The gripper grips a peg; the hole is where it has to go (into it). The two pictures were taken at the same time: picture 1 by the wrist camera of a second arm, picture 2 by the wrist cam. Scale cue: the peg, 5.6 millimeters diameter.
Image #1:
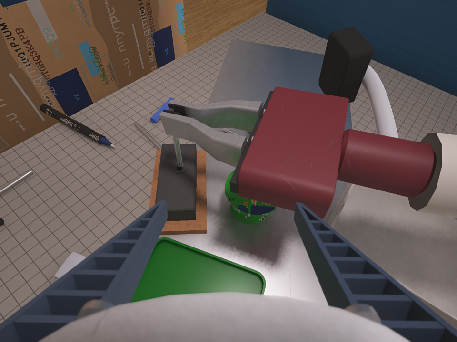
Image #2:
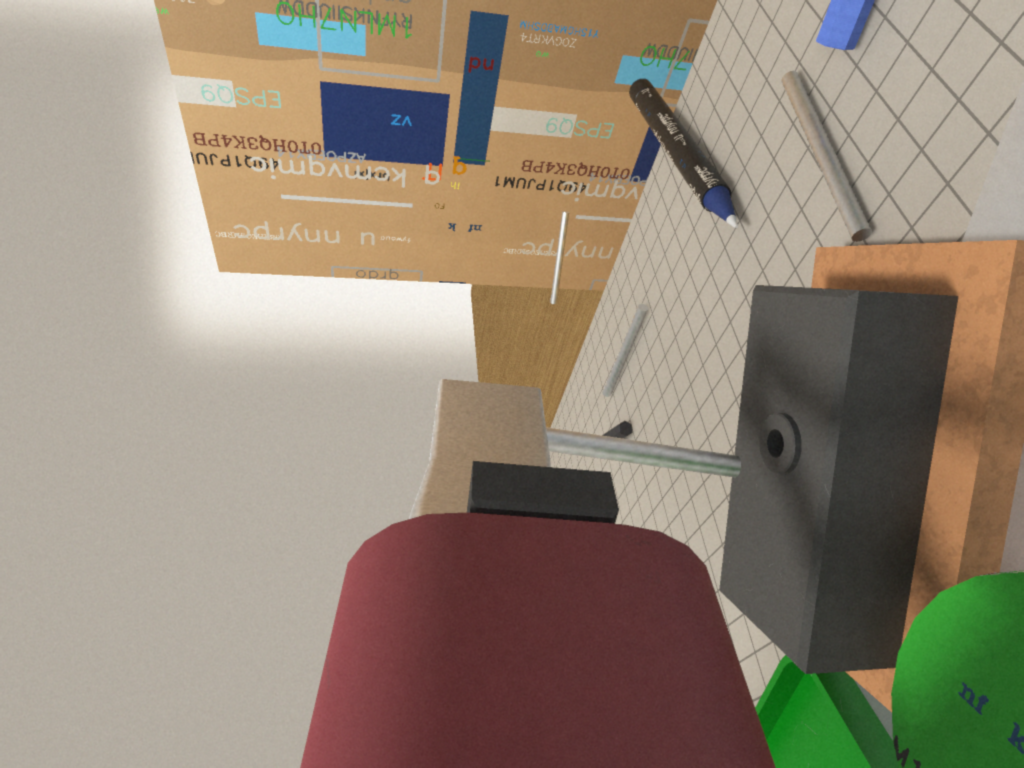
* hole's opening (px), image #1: (179, 167)
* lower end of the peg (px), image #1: (180, 165)
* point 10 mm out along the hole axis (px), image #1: (178, 162)
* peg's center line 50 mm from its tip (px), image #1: (174, 129)
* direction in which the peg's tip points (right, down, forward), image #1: [-0.03, 0.66, 0.75]
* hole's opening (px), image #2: (775, 443)
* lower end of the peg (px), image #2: (735, 466)
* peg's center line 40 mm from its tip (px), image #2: (583, 444)
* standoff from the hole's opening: 11.9 mm
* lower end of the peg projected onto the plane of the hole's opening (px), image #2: (778, 466)
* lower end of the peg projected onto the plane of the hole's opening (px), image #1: (181, 171)
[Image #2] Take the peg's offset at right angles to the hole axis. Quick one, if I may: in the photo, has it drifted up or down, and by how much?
Down, 5.8 mm
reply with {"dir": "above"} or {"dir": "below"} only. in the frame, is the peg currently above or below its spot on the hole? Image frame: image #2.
{"dir": "below"}
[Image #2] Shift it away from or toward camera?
Away
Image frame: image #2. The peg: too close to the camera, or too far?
Too close
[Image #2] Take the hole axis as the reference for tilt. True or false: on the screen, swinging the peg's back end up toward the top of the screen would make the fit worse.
True
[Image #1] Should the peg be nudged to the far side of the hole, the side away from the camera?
Yes
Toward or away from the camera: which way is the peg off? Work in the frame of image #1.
Toward the camera
